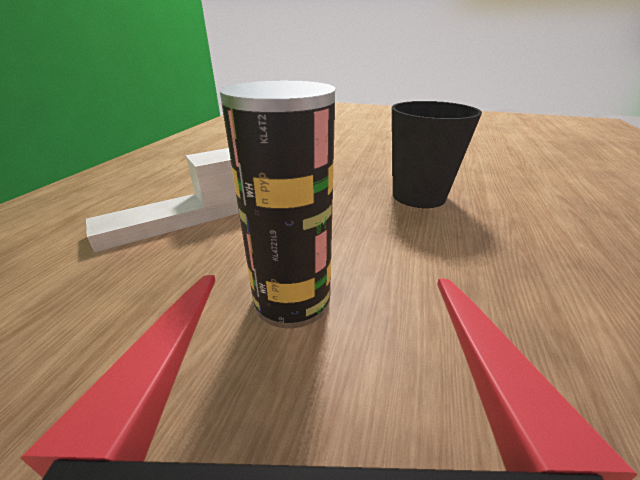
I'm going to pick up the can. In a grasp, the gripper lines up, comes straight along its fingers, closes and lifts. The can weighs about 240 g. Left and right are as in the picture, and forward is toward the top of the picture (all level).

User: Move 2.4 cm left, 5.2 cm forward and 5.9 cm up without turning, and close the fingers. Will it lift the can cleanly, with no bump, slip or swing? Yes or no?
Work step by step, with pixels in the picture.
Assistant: Open fingertips: (171, 109) and (377, 110)
Their height above the table: 12.6 cm
Way in: clear.
The fingers overlap it by 2.1 cm from their tips.
Width at the pads: 5.0 cm
Once gripped, the pads press on it about 15° from head-on.
Weight: about 240 g
Center of mass: (286, 214)
The pads can hold that.
Answer: Yes

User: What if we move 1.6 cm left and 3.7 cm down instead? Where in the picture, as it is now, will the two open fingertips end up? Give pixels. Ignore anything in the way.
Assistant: (196, 335) and (390, 339)

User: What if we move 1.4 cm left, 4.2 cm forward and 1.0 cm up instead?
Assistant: (207, 211) and (389, 213)
